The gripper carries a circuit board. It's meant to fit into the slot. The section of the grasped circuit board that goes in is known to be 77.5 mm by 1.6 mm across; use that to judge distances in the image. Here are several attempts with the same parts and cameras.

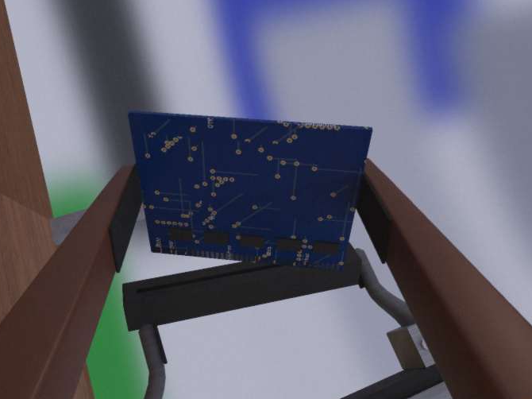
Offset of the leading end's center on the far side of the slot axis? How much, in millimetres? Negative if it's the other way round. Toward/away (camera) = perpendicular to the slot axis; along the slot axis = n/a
-2
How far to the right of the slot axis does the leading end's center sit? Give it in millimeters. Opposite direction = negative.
6
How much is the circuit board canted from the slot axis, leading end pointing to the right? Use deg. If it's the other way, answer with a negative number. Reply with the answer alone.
-0.8
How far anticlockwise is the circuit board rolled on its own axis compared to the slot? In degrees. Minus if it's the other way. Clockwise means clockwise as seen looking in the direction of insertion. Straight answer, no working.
-21.4
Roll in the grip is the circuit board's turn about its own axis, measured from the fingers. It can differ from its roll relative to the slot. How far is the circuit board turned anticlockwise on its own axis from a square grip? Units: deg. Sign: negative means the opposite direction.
-8.9

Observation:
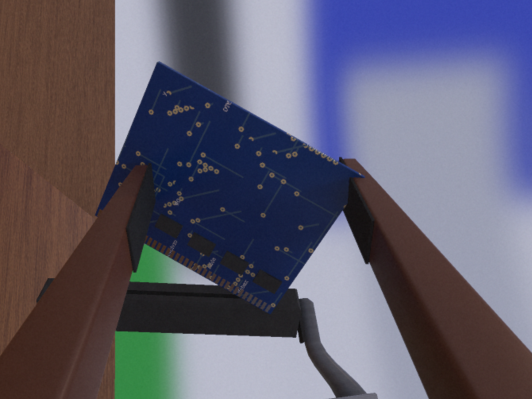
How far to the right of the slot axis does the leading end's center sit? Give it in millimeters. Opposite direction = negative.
10
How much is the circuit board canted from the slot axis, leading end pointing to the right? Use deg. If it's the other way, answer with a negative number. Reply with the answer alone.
-21.4
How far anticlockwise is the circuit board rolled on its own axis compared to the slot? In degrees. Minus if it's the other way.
-15.2
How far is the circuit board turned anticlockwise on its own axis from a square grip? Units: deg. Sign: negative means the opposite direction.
-15.4

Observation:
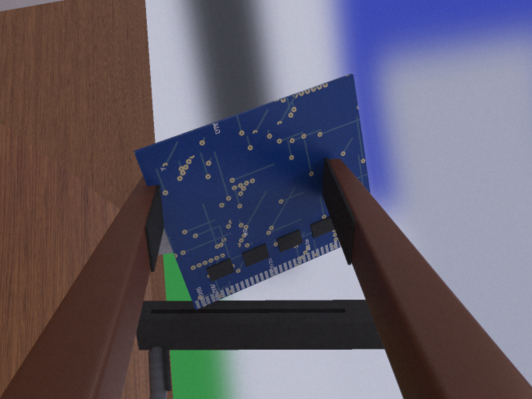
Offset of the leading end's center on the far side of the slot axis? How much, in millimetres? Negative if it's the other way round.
4
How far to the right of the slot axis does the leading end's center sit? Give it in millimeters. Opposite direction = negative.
16
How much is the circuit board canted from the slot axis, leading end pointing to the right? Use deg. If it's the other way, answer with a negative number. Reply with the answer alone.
12.9
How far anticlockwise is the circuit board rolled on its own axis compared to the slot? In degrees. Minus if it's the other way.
19.7
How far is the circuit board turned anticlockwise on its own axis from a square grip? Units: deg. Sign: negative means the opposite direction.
17.1

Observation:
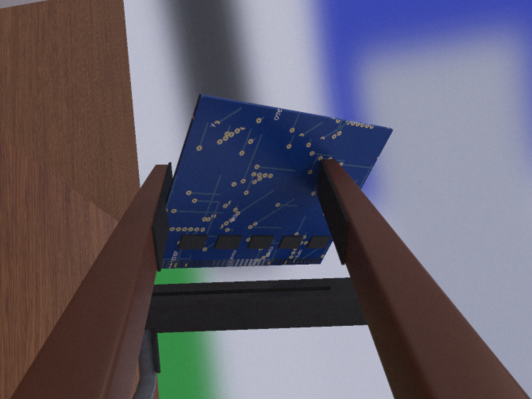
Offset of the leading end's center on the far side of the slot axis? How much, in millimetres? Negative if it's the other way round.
-2
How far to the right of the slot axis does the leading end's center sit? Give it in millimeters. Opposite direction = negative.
3
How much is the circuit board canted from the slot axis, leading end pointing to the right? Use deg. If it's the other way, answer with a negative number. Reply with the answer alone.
-20.4
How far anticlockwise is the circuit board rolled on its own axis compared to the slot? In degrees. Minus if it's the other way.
22.3
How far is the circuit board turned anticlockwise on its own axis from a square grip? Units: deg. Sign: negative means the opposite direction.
22.0

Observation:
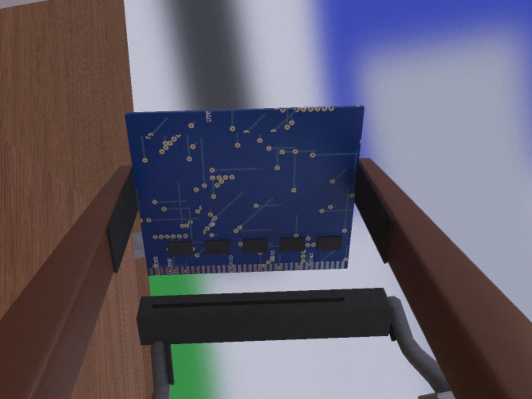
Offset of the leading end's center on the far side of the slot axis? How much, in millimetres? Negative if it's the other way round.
0
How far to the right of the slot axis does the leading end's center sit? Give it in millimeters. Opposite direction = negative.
0
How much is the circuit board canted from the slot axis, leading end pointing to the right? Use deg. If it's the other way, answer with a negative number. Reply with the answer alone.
0.0
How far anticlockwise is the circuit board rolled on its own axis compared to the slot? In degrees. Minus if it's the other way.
0.0
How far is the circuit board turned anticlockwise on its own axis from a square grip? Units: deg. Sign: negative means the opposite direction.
0.0

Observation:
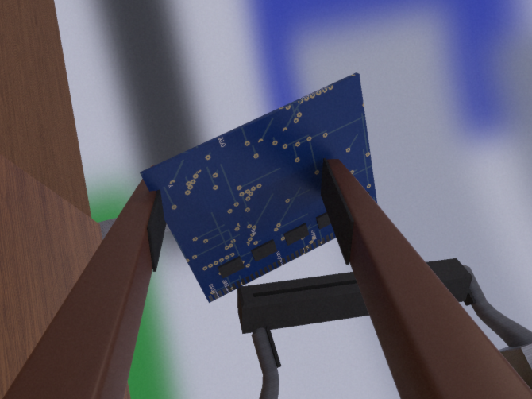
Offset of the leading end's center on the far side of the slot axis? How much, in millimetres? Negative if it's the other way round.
-8
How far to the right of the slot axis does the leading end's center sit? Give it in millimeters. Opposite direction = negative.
-20
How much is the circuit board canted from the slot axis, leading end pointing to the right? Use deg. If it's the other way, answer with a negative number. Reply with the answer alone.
13.1
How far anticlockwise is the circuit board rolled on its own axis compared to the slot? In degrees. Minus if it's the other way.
10.6
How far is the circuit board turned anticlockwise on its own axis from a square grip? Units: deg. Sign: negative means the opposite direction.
19.6

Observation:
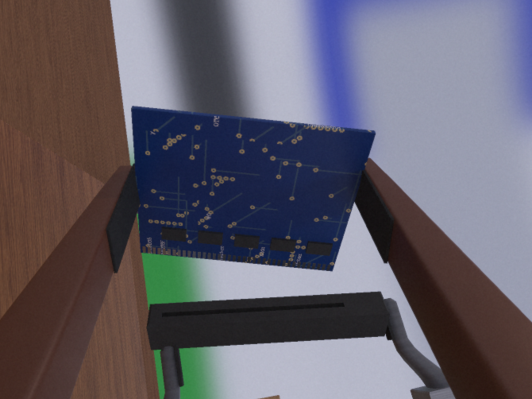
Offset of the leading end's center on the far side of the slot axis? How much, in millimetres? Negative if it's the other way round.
4
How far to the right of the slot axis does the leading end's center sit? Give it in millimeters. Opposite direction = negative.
-6
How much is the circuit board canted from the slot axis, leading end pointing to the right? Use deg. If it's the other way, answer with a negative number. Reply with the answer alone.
-5.9
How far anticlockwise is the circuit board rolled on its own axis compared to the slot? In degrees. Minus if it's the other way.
-6.0
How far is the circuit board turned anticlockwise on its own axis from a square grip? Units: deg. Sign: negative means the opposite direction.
-4.7

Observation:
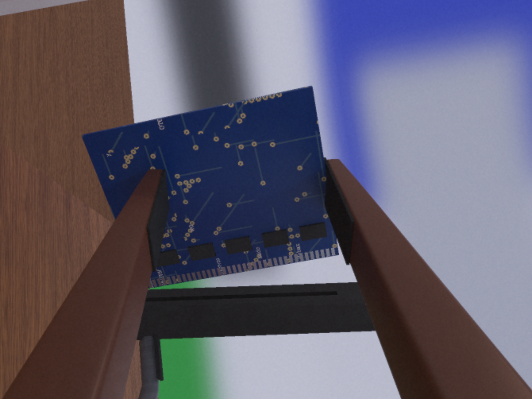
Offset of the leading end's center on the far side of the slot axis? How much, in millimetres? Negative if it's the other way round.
0
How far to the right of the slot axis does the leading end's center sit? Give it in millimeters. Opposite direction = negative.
0
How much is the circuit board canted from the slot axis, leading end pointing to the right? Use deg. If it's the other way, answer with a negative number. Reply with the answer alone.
11.3
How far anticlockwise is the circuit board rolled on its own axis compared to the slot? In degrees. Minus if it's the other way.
-1.9
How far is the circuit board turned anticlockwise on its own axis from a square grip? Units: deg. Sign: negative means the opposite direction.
-2.0
